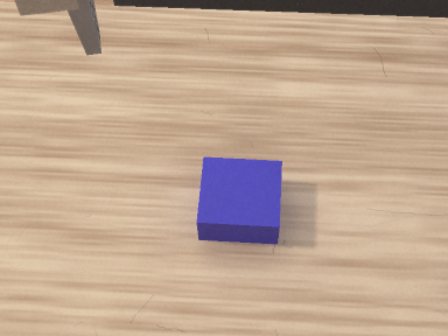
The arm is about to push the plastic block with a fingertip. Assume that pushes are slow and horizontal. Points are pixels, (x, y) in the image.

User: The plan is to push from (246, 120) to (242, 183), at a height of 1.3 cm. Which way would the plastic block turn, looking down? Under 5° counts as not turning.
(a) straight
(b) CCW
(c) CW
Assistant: a
